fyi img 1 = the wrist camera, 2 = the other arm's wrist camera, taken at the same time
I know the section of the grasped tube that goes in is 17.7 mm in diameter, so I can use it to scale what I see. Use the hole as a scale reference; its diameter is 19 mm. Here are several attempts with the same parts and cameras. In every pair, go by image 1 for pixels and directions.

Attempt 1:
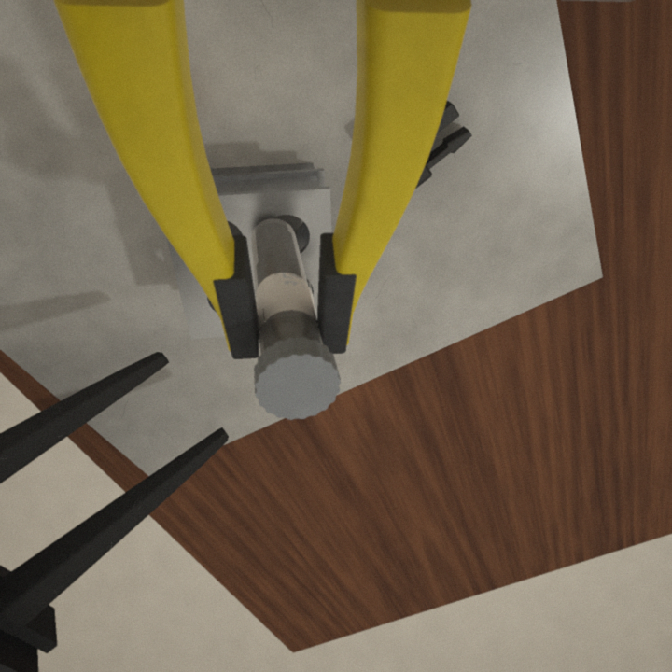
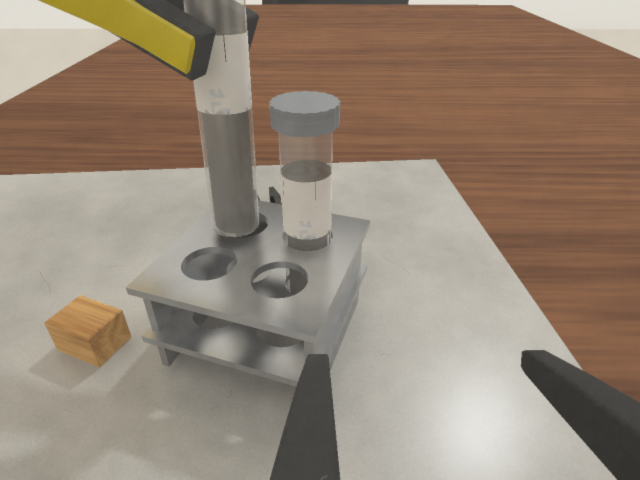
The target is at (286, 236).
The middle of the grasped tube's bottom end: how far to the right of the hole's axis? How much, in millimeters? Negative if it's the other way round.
-5.3
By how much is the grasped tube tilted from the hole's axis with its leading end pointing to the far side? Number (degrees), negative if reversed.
0.0
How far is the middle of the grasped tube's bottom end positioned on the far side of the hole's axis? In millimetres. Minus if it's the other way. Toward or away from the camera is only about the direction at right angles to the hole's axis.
-0.4
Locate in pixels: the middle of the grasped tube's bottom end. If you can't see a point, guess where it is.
(273, 238)
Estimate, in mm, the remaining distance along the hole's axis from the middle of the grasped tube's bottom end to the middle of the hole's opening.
2.0 mm

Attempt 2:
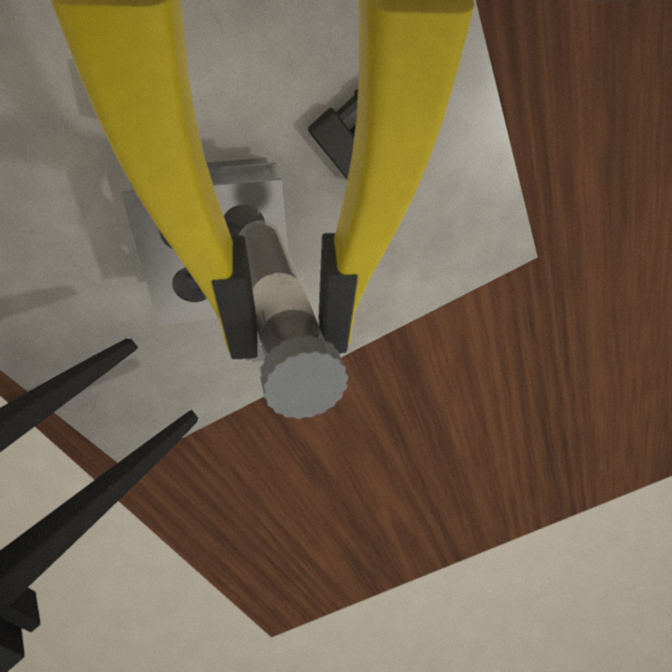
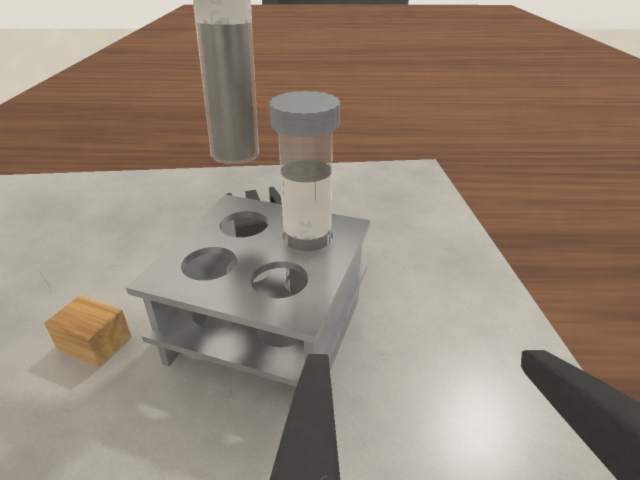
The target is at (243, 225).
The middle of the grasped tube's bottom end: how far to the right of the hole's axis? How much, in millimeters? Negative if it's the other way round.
+5.7
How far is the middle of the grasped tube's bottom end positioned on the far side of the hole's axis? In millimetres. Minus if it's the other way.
-3.7
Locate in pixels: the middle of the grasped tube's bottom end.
(259, 240)
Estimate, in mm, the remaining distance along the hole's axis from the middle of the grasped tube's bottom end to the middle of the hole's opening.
25.7 mm

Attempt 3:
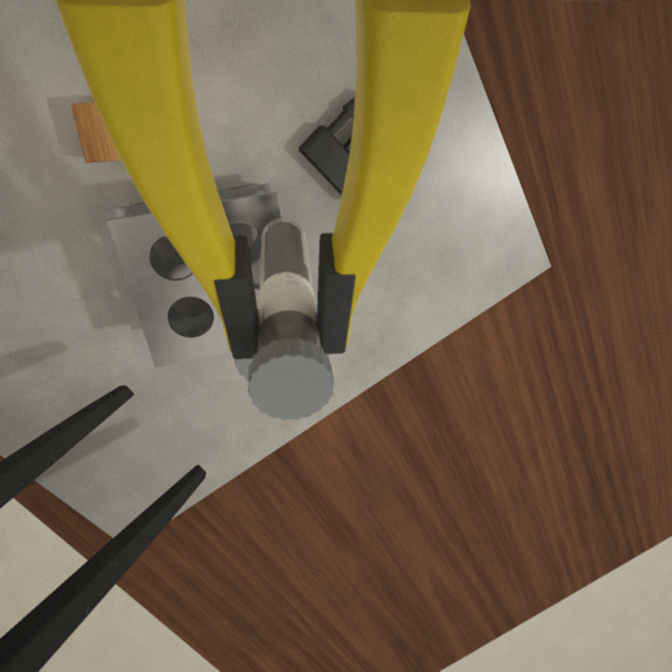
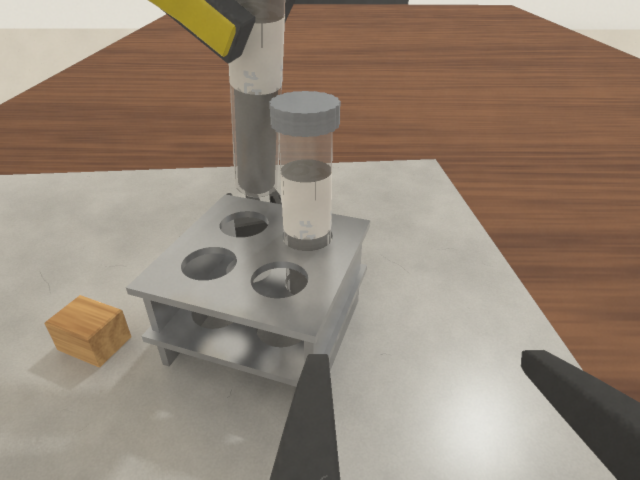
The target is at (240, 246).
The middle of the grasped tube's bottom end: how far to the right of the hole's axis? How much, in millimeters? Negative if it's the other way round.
+17.5
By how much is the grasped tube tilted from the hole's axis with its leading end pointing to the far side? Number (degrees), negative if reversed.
-7.0
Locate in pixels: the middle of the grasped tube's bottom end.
(283, 237)
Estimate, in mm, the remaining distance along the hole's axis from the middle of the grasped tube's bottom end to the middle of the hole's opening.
8.1 mm
